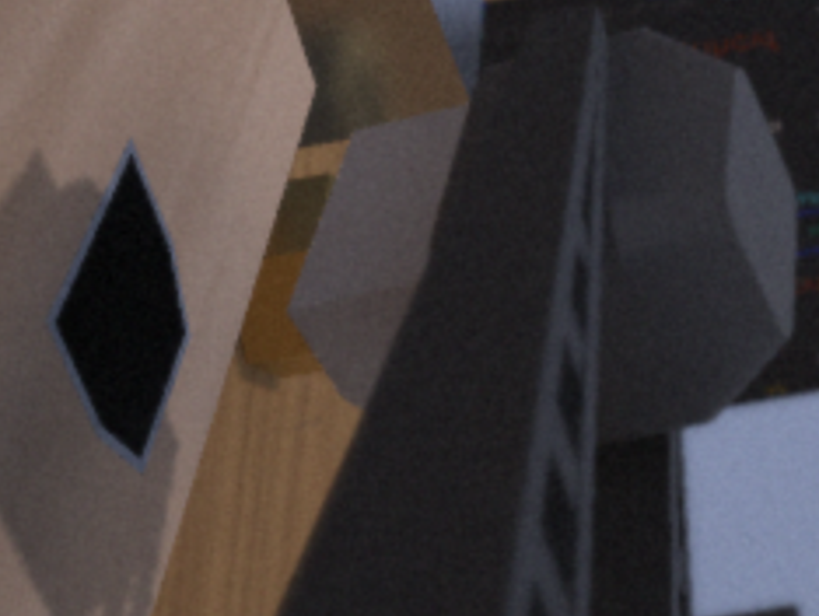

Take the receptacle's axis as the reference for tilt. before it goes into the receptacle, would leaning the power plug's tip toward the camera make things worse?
no
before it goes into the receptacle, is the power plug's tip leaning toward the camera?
no
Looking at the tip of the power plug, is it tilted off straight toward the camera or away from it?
Away
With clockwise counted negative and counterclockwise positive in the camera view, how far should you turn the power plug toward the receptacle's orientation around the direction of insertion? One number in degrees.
-3.8°
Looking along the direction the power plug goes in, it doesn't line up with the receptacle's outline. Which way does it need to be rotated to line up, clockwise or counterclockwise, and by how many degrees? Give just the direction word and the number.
clockwise 3.8
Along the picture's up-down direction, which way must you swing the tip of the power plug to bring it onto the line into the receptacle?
Upward
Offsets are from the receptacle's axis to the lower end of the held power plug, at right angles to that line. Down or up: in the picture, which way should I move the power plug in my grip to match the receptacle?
up
